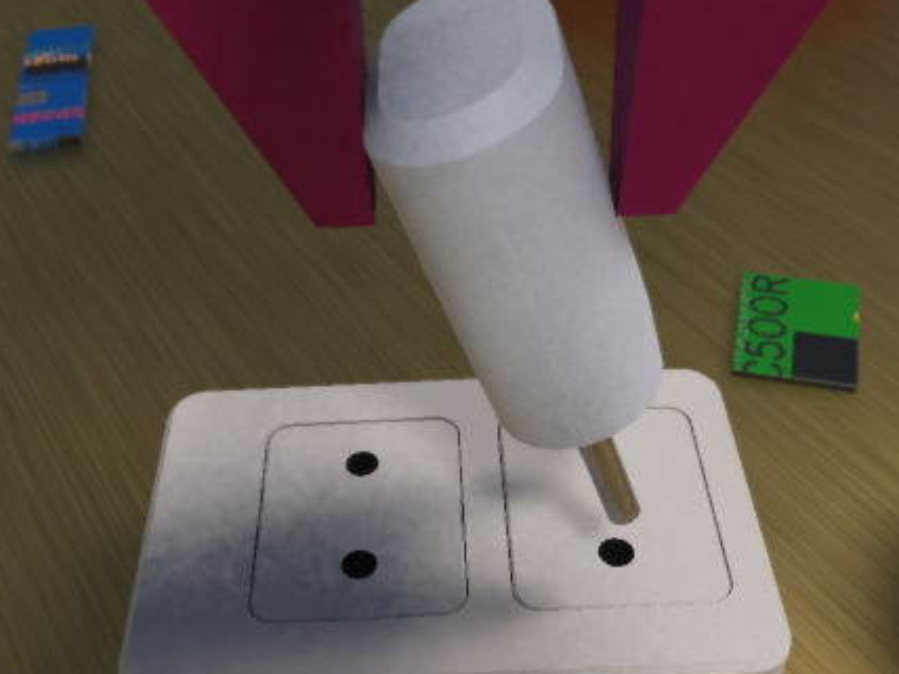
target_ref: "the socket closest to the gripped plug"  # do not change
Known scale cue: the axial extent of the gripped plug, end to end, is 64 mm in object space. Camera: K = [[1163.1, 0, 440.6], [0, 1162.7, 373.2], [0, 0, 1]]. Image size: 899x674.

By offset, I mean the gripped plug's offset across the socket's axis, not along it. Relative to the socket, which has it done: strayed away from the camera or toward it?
toward
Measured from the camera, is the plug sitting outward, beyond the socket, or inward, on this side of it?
Inward
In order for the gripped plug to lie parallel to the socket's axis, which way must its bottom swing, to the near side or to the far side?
near side
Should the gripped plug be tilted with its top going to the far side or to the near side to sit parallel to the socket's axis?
far side
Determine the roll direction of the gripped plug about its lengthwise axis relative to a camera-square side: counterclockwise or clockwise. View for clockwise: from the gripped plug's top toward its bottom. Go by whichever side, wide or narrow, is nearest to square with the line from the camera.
clockwise
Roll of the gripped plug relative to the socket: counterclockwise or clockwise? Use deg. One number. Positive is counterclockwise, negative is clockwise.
-1
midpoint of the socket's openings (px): (607, 500)
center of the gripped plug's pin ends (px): (615, 458)
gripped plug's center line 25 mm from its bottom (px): (562, 326)
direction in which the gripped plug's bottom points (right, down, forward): [0.35, 0.68, 0.65]
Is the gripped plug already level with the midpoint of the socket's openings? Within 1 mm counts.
no
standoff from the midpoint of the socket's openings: 15.0 mm
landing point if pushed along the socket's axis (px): (608, 529)
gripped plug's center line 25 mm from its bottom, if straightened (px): (629, 316)
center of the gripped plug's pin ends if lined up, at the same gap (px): (613, 428)
